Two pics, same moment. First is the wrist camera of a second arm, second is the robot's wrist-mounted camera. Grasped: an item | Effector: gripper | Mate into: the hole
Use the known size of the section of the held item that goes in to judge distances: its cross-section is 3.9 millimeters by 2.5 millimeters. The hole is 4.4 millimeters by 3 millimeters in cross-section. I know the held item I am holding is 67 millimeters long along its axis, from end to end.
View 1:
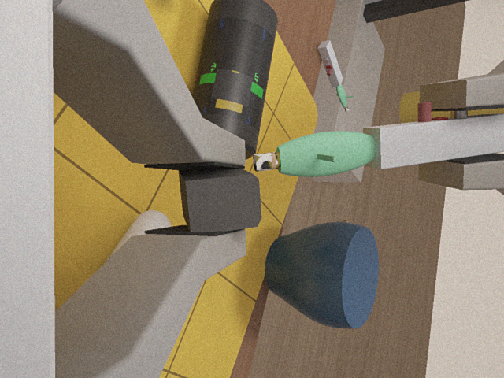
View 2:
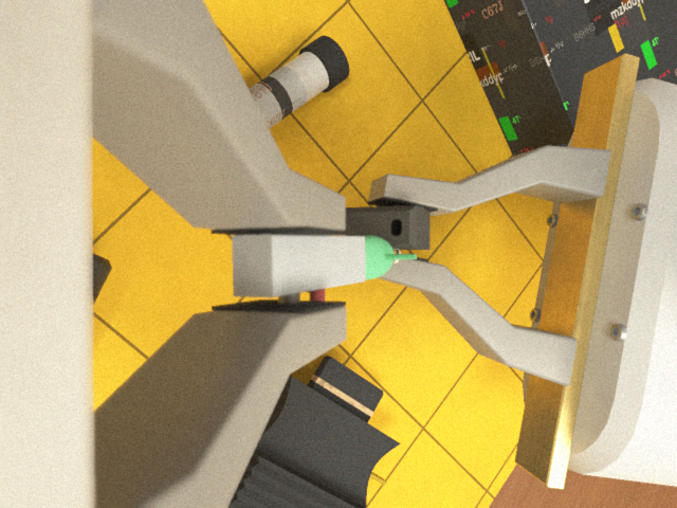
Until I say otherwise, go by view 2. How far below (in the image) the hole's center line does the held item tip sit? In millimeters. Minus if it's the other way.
+7.5
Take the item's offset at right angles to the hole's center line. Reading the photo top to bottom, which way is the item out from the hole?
Toward the bottom
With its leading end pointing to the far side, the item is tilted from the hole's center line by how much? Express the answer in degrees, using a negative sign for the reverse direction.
-2
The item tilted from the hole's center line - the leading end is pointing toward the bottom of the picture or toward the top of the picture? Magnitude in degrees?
1 degree up
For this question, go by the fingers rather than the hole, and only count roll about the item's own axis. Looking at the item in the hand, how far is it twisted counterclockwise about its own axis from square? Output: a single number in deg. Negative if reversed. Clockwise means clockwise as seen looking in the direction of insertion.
0
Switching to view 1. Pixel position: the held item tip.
[254, 163]
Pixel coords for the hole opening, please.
[256, 195]
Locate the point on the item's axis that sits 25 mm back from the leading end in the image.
[353, 150]
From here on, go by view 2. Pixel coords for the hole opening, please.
[396, 227]
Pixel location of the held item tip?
[396, 255]
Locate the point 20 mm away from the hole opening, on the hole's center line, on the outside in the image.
[370, 223]
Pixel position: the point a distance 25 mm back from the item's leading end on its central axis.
[358, 258]
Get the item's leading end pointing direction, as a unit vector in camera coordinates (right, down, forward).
[0.43, -0.03, 0.90]
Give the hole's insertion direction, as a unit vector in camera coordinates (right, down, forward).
[0.40, -0.01, 0.92]
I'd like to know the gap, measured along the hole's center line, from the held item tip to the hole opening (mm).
0.2
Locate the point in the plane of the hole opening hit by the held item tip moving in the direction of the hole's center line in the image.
[396, 255]
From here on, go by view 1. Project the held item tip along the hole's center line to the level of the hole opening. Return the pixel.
[253, 163]
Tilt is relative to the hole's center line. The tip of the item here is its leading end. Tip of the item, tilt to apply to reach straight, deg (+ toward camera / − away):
-2°
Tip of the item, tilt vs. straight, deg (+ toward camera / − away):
2°
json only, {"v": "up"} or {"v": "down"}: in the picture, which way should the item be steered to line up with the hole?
{"v": "down"}
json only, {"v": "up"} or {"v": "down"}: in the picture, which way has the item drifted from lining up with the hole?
{"v": "up"}
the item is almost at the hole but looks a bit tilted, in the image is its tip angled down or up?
its tip is angled down.
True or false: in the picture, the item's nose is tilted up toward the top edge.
False
